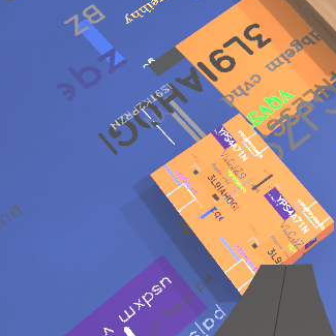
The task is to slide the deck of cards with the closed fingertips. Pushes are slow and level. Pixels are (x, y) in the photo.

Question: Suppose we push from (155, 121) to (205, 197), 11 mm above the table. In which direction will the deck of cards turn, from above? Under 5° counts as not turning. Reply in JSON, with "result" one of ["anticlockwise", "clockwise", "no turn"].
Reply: {"result": "anticlockwise"}
